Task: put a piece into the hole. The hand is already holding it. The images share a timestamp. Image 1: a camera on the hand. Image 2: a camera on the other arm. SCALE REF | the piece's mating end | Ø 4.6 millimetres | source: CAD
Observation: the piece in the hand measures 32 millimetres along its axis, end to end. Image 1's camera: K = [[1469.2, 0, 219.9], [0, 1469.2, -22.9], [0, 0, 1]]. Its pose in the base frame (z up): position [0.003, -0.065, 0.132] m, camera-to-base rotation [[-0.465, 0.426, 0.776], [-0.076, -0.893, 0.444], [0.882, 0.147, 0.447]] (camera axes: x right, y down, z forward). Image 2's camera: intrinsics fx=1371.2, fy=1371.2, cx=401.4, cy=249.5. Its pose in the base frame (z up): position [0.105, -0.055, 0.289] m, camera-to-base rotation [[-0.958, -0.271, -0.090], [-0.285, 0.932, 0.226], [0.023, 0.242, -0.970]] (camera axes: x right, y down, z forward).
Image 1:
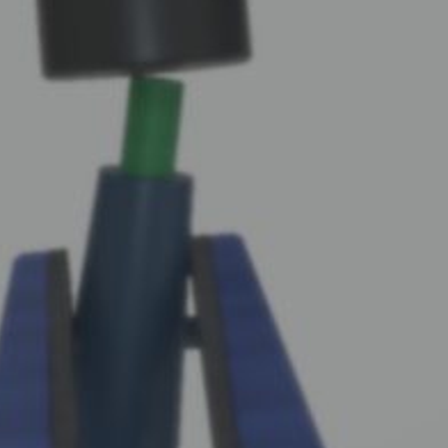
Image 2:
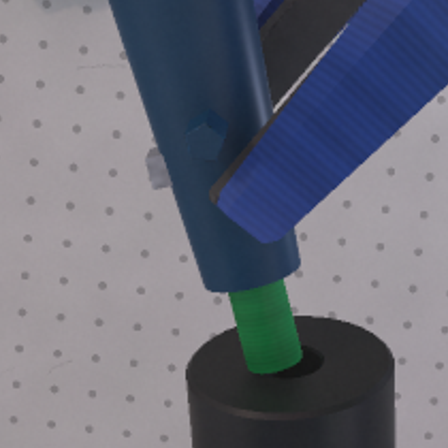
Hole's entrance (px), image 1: (148, 71)
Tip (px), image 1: (157, 79)
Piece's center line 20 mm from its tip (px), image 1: (130, 320)
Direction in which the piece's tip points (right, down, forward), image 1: [0.11, -0.99, 0.00]
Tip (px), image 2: (275, 362)
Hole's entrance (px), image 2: (290, 361)
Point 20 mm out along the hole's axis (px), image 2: (277, 132)
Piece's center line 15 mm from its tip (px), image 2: (230, 188)
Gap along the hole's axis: 0.6 mm
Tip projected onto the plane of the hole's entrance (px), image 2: (275, 369)
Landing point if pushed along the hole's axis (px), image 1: (156, 71)
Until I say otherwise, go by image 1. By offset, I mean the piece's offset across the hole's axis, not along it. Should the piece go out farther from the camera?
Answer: No
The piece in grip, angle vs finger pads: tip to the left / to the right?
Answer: Right
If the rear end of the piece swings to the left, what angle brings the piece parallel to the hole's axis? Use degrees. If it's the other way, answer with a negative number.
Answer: -11
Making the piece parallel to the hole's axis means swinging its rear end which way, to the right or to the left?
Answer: Right
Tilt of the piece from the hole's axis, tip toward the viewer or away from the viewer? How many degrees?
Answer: 7° toward
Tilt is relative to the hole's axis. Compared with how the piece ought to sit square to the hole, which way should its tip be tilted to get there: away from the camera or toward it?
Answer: Away from the camera
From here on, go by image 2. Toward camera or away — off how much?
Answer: 1.2 mm toward the camera.
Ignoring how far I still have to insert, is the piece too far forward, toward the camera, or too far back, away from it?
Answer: It's too far forward.
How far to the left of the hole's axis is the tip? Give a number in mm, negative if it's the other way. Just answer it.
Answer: 1.2
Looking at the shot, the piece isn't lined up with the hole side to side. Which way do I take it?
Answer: Right
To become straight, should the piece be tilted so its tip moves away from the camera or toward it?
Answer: It should be tilted so its tip moves away from the camera.
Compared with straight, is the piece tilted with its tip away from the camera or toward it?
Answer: It's tilted with its tip toward the camera.
